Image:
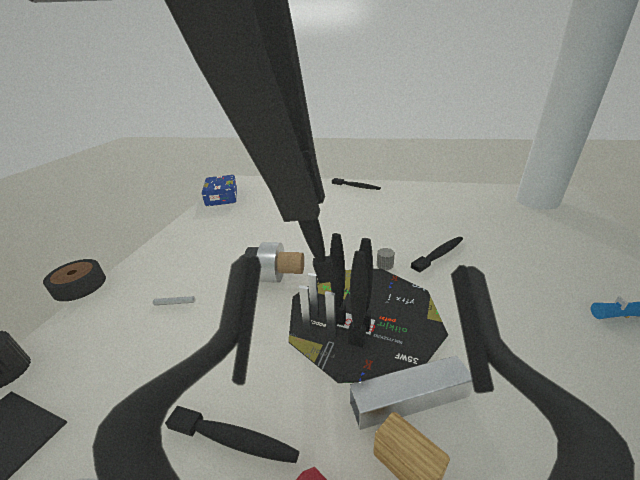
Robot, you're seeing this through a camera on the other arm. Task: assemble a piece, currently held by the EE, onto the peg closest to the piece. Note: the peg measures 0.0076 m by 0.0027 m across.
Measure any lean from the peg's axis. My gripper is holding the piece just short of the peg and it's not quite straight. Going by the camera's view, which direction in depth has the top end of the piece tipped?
Toward the camera
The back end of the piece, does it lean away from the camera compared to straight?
No
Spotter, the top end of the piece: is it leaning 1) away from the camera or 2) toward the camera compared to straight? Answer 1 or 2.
2
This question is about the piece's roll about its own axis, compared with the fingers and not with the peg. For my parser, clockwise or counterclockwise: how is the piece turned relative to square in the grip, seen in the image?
counterclockwise
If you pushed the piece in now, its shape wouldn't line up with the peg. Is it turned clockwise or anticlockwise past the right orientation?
It's turned anticlockwise past it.
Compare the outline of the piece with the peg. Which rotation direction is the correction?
Clockwise
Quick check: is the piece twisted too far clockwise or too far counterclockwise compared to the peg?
counterclockwise
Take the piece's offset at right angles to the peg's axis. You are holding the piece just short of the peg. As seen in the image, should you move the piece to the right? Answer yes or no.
Yes
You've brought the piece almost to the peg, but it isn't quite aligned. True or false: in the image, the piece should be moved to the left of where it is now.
False
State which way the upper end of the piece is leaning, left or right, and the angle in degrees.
Left, 11 degrees
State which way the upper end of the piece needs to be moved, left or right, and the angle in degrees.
Right, 11 degrees
